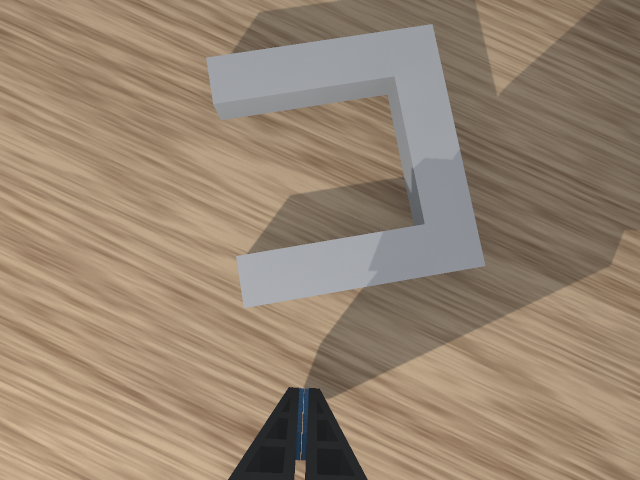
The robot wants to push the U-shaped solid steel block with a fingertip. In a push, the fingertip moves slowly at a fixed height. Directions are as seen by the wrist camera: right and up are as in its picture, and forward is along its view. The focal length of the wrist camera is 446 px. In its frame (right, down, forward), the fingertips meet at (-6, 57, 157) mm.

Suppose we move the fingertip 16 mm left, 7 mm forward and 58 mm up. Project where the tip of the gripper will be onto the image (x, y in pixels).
(260, 236)

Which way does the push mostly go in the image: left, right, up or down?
up

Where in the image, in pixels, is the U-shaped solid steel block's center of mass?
(362, 162)

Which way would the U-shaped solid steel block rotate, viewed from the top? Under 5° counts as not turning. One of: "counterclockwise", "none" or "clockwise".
clockwise

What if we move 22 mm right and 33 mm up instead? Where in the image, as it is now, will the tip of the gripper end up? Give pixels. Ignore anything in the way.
(365, 307)

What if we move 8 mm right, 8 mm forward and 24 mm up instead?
(325, 330)

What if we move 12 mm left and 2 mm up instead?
(268, 396)
